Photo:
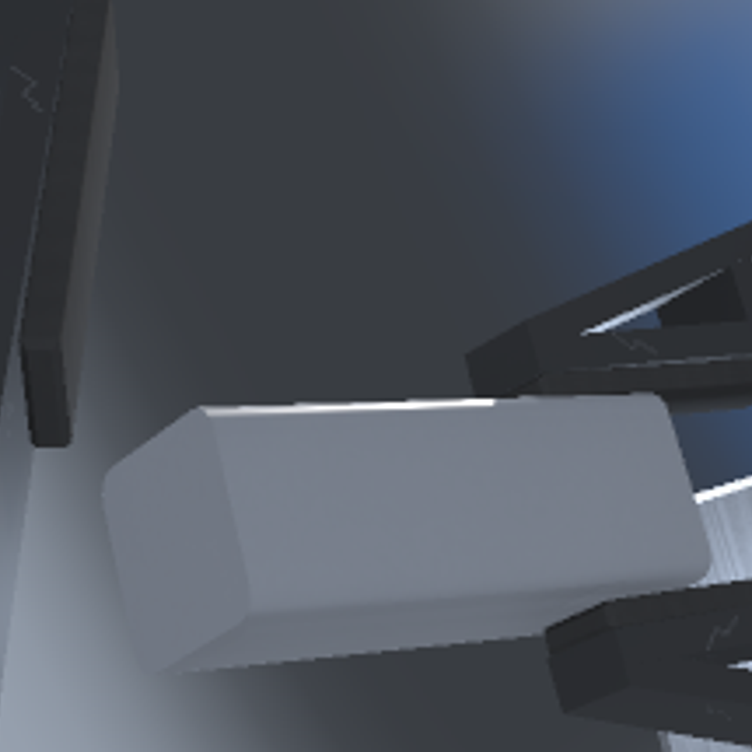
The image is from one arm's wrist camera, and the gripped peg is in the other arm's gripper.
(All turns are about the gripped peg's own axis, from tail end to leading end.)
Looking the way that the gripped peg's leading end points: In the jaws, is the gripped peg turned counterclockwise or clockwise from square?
clockwise

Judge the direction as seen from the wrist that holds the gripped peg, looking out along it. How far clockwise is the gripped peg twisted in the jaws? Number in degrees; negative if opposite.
3

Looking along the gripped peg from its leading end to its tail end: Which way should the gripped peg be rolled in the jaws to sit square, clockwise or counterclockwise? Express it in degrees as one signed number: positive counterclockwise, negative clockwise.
-3

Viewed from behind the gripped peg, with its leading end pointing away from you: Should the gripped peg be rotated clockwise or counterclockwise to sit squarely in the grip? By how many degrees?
3 deg counterclockwise
